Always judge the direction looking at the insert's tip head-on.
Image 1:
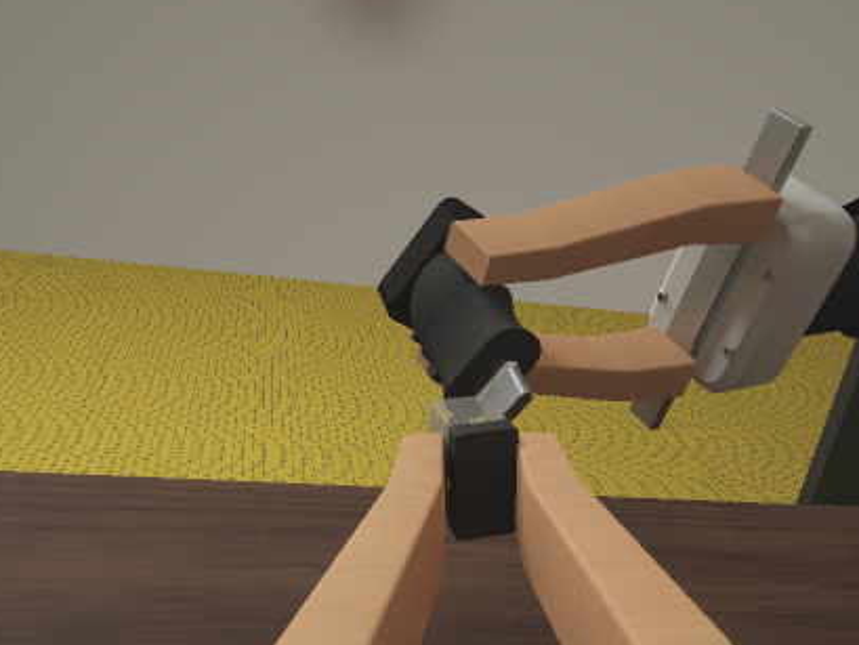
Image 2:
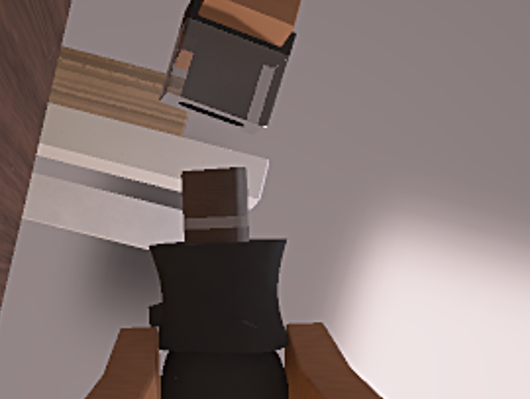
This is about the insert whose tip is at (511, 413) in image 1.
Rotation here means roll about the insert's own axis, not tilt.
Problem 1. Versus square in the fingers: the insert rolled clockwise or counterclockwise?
clockwise

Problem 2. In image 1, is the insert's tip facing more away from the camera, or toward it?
toward

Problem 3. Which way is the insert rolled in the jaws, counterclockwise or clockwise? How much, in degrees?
clockwise, 24 degrees
